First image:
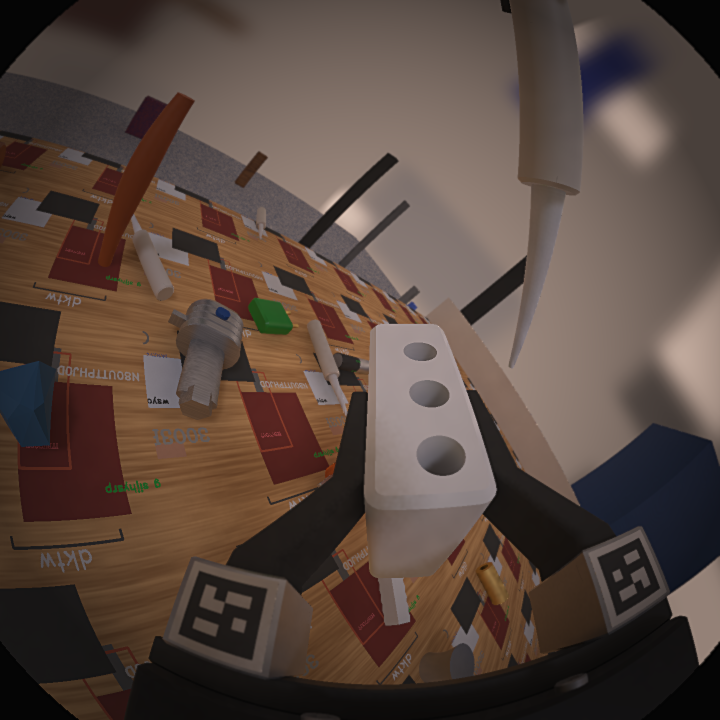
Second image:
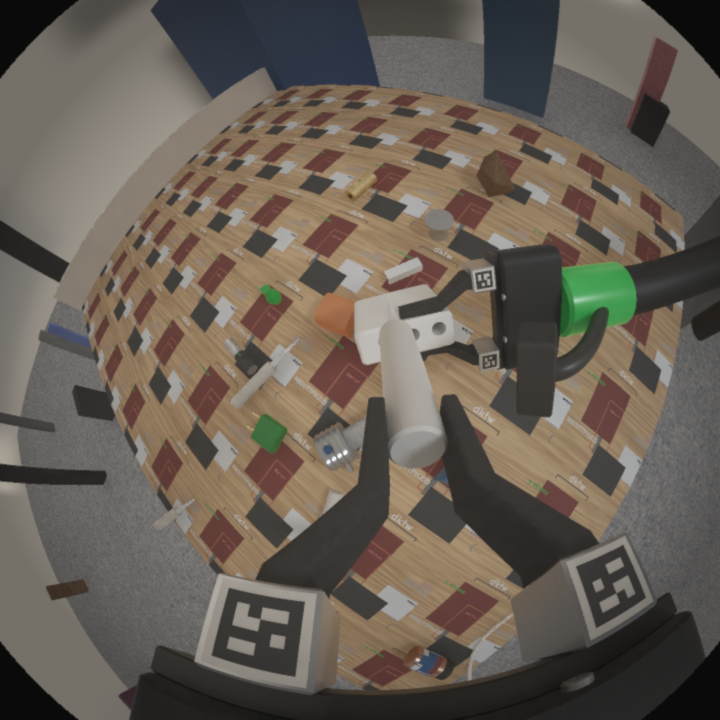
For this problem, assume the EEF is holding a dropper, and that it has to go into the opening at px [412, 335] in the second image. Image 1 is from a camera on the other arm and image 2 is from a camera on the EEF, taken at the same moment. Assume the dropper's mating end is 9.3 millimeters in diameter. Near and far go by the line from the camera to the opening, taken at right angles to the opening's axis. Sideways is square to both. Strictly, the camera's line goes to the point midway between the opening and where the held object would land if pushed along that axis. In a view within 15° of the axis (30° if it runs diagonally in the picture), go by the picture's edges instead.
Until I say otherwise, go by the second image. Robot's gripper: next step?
Swing the dropper's back end 3 degrees away from the camera, pivoting on its leading end. Shift the dropper 7 mm right and 29 mm away from the camera. Then guide it straight in.
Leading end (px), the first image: (510, 366)
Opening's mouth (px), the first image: (429, 393)
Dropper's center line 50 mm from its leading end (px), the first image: (547, 197)
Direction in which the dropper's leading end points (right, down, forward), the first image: [0.00, 0.84, 0.54]
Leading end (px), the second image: (389, 302)
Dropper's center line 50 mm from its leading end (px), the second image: (395, 332)
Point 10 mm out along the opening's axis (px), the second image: (415, 341)
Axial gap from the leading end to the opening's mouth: 0 mm
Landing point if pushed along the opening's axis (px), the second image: (388, 302)
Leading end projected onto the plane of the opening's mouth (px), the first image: (510, 367)
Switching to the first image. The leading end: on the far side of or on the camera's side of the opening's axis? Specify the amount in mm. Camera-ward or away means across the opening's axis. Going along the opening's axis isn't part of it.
Far side, 21 mm
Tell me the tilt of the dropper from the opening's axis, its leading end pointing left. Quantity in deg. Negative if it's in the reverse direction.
1
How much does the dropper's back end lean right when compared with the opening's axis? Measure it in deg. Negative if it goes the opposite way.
1
